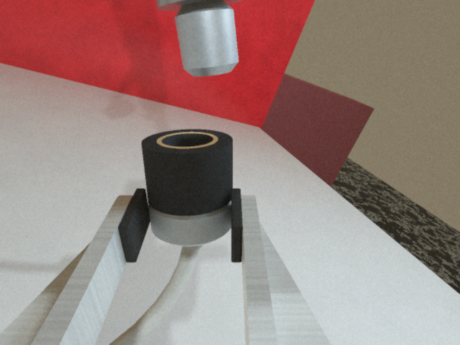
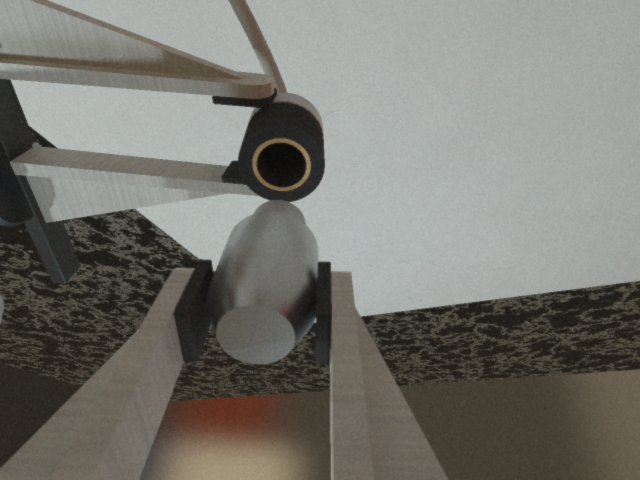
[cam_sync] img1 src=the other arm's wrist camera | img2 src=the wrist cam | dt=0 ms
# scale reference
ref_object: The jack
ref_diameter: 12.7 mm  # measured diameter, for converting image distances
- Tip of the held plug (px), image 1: [212, 73]
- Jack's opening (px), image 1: [187, 139]
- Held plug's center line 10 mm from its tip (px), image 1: [205, 24]
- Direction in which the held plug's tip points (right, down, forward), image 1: [0.12, 0.91, 0.40]
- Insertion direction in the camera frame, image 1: [0.01, 0.93, 0.37]
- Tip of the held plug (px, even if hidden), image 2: [279, 220]
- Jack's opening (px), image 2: [281, 165]
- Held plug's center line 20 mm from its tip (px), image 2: [269, 269]
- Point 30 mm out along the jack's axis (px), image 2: [272, 235]
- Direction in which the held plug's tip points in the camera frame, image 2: [0.02, -0.51, 0.86]
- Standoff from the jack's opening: 15.4 mm
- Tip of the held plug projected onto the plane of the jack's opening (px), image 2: [283, 187]
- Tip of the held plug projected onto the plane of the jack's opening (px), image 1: [213, 139]
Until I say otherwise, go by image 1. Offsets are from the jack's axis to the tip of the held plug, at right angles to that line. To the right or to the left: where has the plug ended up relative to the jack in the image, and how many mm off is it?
To the right, 6.4 mm
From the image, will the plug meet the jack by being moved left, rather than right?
Yes
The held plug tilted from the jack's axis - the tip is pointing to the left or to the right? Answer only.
Right
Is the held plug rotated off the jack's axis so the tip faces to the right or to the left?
Right
